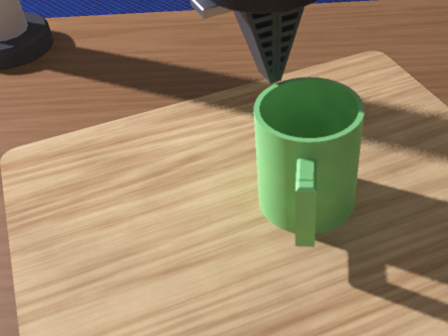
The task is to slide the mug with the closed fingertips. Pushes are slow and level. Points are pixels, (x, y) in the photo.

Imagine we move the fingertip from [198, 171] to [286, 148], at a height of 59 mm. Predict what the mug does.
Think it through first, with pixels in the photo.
In the photo, it goes mostly right.
The center of mass is at [307, 168]. Projected to the push's height, it's at [307, 142].
The push's line passes through the center of mass.
Pushing right, through the center of mass, slides it with almost no turn.
Answer: It slides along with almost no turn.
